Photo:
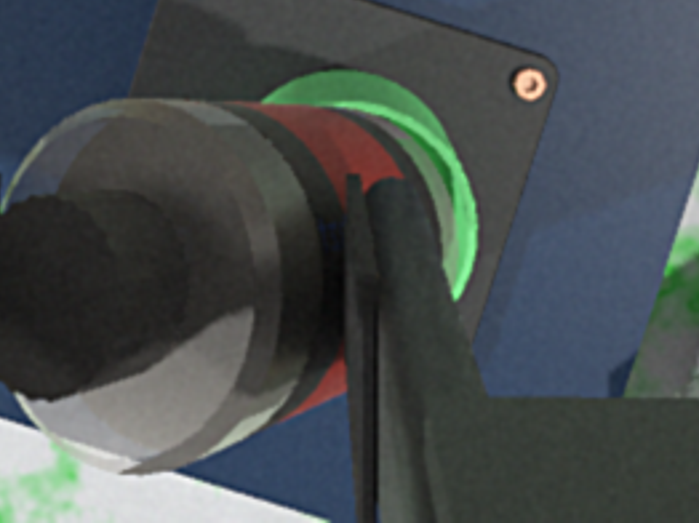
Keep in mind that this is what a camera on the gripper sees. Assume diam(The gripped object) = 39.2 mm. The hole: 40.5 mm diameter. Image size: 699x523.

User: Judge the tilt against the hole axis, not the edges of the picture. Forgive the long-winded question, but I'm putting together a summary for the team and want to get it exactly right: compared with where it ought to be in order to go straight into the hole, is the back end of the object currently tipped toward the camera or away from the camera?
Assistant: Toward
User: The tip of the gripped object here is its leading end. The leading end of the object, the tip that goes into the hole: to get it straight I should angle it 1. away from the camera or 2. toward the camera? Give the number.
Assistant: 2
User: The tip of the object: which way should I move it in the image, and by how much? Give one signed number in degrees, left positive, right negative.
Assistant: 26°
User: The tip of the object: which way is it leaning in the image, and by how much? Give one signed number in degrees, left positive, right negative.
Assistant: -26°
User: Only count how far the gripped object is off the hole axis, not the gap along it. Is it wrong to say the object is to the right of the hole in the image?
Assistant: Yes
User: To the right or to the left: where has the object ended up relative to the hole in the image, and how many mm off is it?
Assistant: To the left, 1 mm
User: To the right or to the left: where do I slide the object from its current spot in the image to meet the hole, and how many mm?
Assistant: To the right, 1 mm
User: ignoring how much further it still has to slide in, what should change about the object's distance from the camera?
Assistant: make it farther
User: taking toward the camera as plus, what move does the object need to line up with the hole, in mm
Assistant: -4 mm
